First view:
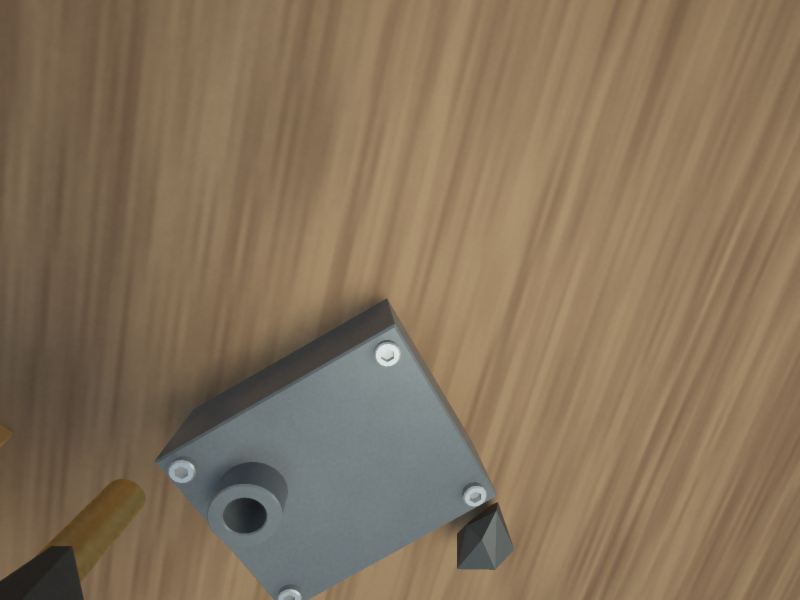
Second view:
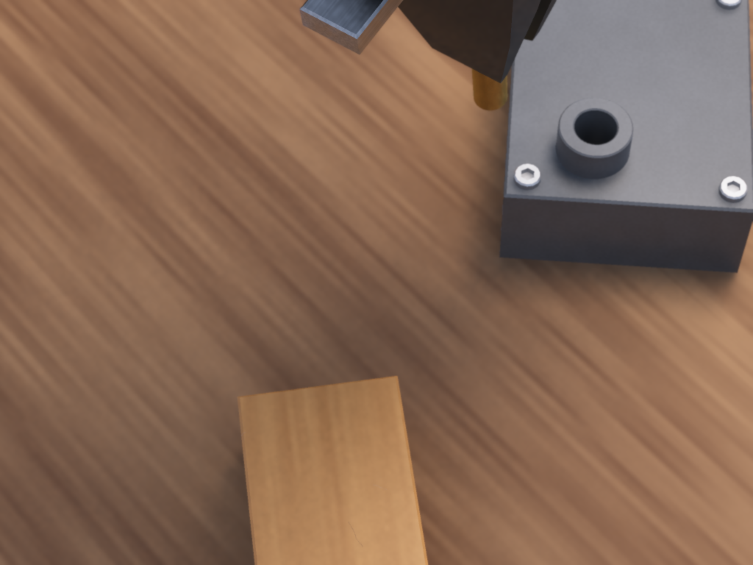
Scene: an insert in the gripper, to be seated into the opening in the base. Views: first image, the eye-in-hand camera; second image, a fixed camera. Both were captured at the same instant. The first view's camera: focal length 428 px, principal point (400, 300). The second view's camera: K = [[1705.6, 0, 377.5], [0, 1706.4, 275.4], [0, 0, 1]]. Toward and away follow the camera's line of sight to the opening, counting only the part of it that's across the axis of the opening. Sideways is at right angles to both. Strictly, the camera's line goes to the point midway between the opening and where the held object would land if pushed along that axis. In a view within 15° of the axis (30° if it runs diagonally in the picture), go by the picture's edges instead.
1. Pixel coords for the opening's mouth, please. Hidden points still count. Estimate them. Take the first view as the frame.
(244, 516)
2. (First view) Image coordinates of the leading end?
(125, 496)
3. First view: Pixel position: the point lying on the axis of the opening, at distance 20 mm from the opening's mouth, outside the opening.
(220, 587)
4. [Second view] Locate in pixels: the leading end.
(490, 96)
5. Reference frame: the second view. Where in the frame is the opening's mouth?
(595, 126)
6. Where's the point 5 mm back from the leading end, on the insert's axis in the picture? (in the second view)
(489, 84)
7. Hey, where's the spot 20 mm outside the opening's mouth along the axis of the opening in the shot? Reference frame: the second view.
(603, 75)
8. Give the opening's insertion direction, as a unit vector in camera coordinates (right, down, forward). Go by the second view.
[0.02, 0.53, 0.85]
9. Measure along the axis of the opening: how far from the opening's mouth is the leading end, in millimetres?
16.3 mm
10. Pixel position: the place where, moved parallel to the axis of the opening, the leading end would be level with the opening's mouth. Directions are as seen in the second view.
(488, 137)
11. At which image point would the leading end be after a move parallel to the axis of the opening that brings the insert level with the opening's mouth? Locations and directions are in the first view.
(161, 449)
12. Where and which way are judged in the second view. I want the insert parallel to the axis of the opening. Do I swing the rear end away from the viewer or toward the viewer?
Away
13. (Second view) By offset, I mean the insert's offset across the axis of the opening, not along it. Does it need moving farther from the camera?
Yes.
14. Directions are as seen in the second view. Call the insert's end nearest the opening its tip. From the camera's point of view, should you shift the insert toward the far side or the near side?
The far side
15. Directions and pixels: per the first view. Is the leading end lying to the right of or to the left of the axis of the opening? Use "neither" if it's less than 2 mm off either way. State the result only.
Left
